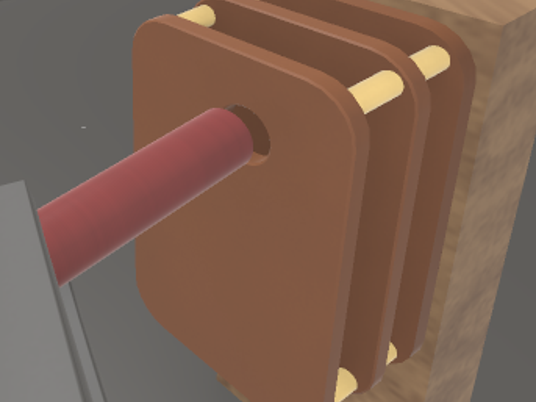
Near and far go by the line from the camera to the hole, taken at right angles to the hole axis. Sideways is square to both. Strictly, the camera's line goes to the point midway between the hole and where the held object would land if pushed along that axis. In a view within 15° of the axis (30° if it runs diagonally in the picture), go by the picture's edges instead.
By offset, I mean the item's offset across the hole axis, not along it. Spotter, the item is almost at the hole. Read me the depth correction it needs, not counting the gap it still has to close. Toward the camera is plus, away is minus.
-9.9 mm
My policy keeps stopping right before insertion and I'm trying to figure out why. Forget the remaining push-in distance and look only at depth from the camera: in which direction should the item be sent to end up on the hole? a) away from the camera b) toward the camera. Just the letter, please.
a
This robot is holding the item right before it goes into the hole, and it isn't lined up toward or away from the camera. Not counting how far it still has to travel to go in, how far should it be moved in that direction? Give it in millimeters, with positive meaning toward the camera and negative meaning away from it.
-9.9 mm
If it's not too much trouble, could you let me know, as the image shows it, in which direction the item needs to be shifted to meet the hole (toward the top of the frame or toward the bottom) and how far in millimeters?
Toward the bottom of the frame, 1.1 mm
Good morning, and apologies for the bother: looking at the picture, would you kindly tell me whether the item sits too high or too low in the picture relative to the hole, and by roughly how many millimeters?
Too high, by 1.1 mm
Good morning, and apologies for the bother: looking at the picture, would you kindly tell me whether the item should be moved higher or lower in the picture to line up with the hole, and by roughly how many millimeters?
Lower, by 1.1 mm
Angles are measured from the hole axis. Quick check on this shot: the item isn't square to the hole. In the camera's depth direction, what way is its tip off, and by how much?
Away from the camera, 5°
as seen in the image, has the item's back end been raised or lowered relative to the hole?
it's been lowered.
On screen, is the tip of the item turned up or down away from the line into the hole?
up
